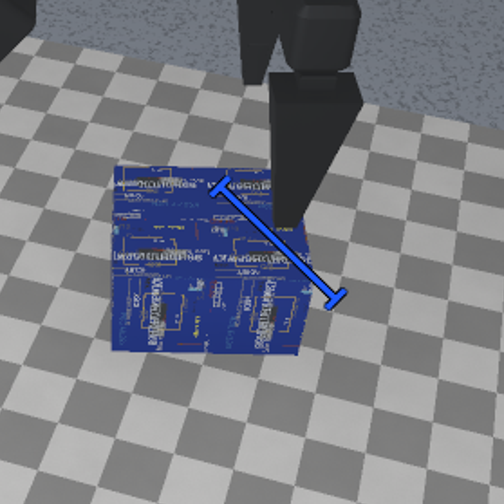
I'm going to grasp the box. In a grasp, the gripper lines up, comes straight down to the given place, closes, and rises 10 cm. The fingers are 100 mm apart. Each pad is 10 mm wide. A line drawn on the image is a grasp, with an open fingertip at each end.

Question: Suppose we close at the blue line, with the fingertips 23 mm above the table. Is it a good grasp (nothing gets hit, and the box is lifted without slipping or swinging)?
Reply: No
